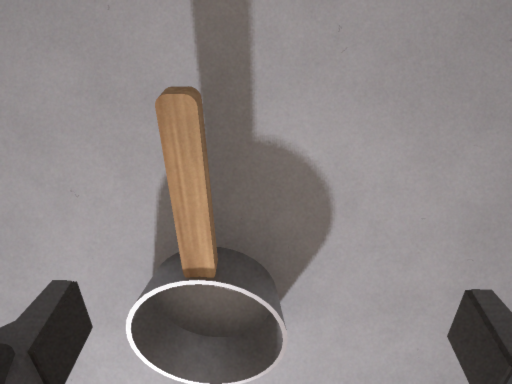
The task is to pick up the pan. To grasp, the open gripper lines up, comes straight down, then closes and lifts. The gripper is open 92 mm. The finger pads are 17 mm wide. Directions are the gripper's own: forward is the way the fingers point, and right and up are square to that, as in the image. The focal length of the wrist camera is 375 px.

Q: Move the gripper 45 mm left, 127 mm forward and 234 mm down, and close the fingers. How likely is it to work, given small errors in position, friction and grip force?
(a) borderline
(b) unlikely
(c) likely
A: b

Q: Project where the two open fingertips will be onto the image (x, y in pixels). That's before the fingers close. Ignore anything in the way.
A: (161, 377) and (267, 380)

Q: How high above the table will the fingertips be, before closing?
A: 35 mm

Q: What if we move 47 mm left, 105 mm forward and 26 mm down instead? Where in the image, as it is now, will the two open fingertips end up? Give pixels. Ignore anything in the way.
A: (94, 183) and (266, 185)

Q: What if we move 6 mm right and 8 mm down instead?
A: (114, 326) and (469, 335)
